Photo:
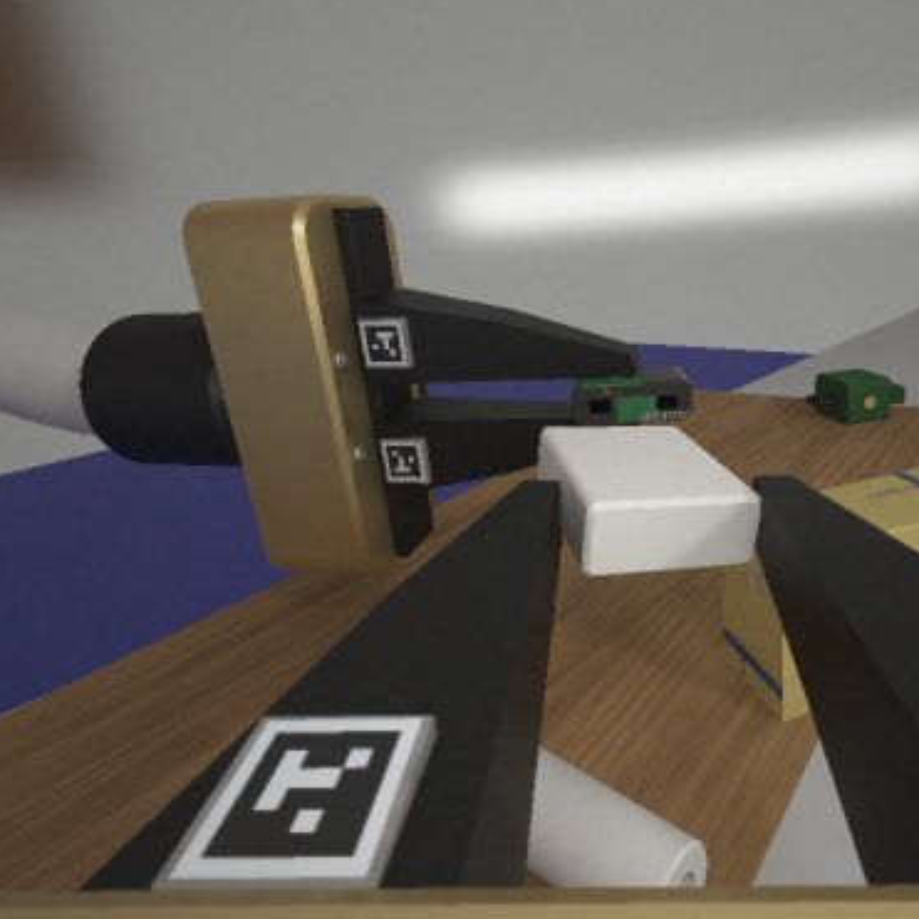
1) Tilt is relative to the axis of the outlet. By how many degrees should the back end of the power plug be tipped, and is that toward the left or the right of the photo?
14.2°, toward the left.
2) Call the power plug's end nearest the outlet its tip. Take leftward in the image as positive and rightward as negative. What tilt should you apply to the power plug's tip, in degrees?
-14.2°
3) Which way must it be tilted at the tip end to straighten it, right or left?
right
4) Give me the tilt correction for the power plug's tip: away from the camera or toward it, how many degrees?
Away from the camera, 3.5°
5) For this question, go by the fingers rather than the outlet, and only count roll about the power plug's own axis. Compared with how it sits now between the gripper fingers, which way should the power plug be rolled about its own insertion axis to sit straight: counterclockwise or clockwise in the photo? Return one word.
counterclockwise
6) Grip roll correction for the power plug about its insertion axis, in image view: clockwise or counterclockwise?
counterclockwise
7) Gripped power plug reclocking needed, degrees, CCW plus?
+7.3°
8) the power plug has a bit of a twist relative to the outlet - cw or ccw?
cw
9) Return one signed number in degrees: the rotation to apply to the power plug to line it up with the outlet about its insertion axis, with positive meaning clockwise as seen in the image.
-8.6
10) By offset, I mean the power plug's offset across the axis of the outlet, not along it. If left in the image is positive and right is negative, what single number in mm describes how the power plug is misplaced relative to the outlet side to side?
+14.5 mm
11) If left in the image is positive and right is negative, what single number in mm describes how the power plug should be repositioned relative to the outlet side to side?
-14.5 mm
